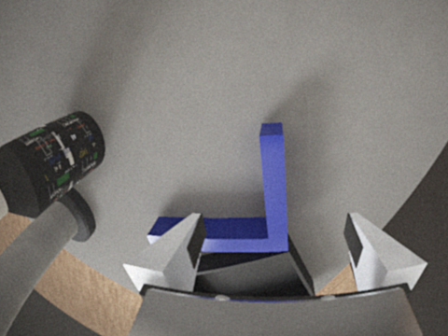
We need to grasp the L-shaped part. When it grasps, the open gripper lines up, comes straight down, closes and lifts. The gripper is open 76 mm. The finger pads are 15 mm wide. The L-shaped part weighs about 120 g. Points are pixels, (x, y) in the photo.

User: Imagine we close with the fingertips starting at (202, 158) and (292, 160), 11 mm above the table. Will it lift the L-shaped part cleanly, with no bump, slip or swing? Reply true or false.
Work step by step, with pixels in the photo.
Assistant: Way in: clear.
The fingers overlap it by 22 mm from their tips.
Width at the pads: 19 mm
Once gripped, the pads press on it head-on.
Weight: about 120 g
Center of mass: (237, 216), 64 mm horizontally from the middle of where it's gripped
The pads can hold that.
Answer: true
